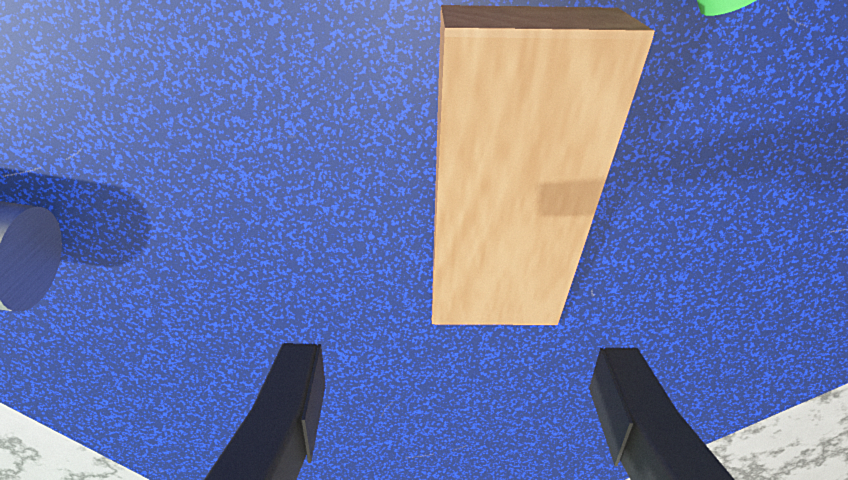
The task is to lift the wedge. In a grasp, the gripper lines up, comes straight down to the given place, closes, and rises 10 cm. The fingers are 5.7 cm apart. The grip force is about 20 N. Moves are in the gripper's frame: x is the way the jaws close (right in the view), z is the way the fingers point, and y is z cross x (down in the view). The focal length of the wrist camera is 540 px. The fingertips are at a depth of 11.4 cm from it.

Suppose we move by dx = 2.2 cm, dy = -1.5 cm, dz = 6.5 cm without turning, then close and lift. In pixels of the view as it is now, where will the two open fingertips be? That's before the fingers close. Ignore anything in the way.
(426, 167) and (618, 171)

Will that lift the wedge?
Yes

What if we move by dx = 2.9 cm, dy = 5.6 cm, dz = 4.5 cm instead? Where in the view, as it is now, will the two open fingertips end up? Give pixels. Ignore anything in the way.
(444, 383) and (612, 384)

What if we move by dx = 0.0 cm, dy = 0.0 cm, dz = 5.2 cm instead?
(351, 232) and (547, 235)

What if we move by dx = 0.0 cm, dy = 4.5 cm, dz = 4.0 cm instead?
(353, 371) and (532, 373)
